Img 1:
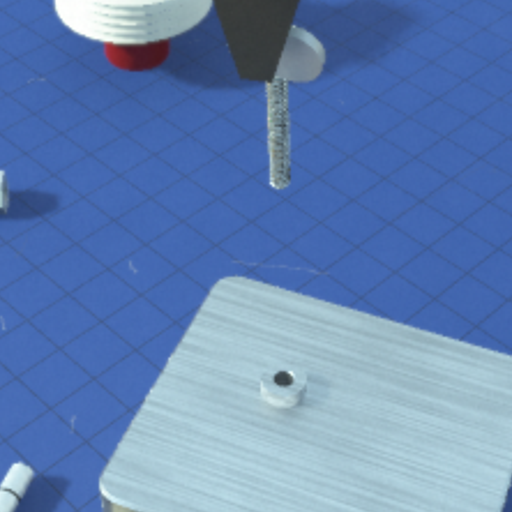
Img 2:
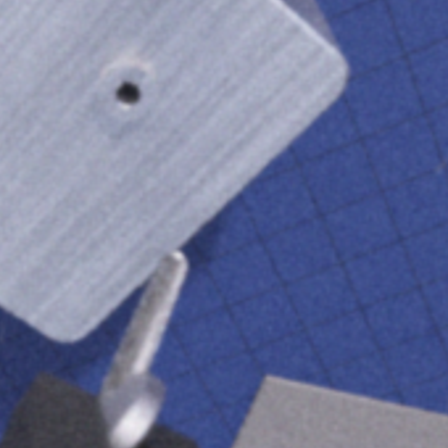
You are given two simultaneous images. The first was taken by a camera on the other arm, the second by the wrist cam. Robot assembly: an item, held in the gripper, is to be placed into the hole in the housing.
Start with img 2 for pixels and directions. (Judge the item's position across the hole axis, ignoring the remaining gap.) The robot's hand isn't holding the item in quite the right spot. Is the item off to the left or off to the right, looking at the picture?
It's off to the right.
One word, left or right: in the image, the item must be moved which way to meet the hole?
left
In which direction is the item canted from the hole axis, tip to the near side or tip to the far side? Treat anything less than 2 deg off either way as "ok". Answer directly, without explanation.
Far side
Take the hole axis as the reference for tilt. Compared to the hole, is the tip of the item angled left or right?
Right.
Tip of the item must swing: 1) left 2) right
1
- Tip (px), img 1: (280, 181)
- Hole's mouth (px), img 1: (283, 378)
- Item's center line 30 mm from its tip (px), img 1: (277, 87)
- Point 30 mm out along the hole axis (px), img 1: (288, 287)
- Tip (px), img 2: (173, 264)
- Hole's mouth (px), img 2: (128, 94)
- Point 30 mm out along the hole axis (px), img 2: (132, 175)
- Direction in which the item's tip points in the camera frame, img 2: [0.24, -0.40, 0.89]
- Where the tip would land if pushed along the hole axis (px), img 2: (155, 89)
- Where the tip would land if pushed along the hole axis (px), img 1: (273, 364)
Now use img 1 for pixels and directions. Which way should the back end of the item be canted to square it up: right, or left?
It should be canted right.
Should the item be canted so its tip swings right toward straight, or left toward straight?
Left
